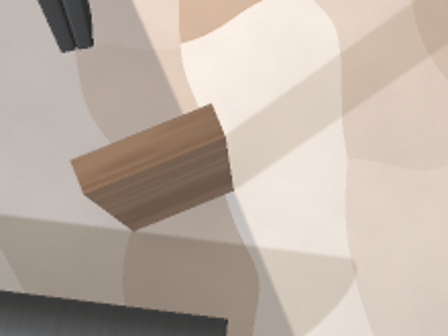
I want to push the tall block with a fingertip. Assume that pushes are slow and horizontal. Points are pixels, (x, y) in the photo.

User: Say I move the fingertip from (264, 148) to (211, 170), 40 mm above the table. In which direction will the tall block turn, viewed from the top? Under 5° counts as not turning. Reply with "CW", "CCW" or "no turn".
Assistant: no turn
